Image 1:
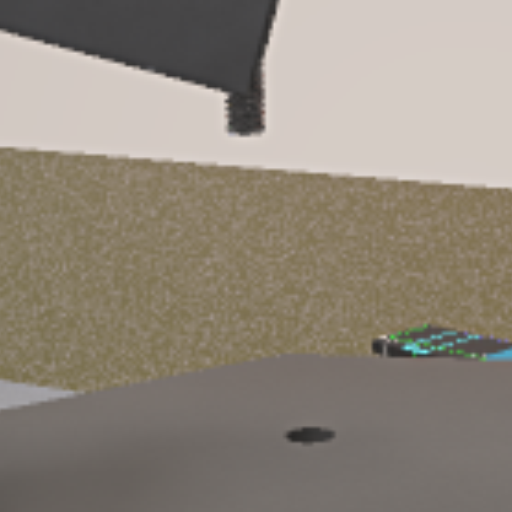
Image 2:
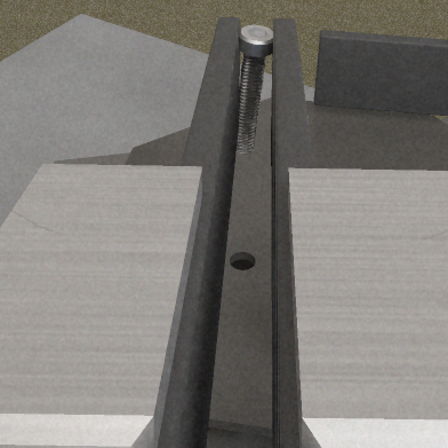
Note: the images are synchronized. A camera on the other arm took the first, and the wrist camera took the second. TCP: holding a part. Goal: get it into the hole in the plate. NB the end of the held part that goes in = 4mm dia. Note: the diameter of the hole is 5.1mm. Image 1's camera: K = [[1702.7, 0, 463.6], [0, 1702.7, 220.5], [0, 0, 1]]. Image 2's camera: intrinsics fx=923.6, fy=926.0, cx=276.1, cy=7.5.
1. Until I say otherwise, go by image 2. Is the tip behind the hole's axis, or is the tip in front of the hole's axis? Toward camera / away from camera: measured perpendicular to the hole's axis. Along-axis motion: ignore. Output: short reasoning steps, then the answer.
Image 2: tip at [242, 148], hole at [242, 261]
Image 1: tip at [245, 131], hole at [309, 435]
Let g be the gap along the axis, d the offset away from image 2's camera, and s the offset to the right in image 2
s ≈ -0.7 mm
In image 2 it looks 18.8 mm out along the axis: 0.74 g + 0.67 d = 18.8
In image 1 it looks -5.9 mm across the axis (right is positive): 1.0 d - 0.02 s = -5.9
Solving: g = 30.8 mm, d = -5.9 mm
Answer: in front

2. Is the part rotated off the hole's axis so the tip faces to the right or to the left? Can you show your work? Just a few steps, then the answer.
Tip at [242, 148]
20 mm back along its center line: [255, 47]
If it were straight, that would be at [246, 46]
The difference has a component of 9.7 px to the right
At about 6.14 px/mm, that's 9.7 / 6.14 = 1.6 mm
Its tail end leans asin(1.6 / 20) = 5° that way, so its tip points to the left
Answer: left

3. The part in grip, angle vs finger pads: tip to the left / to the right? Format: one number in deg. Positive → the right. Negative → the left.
-6

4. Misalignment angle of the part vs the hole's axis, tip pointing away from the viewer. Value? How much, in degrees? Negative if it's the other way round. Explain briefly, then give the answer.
Tip at [242, 148]
20 mm back along its center line: [255, 47]
If it were straight, that would be at [246, 46]
The difference has a component of 0.3 px toward the viewer
At about 3.01 px/mm, that's 0.3 / 3.01 = 0.1 mm
Its tail end leans asin(0.1 / 20) = 0° that way
Answer: 0
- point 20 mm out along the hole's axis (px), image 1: [308, 240]
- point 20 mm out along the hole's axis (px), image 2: [245, 177]
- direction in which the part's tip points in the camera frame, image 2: [-0.12, 0.88, 0.45]
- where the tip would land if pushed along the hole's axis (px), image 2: [237, 282]
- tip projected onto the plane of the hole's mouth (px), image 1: [250, 434]
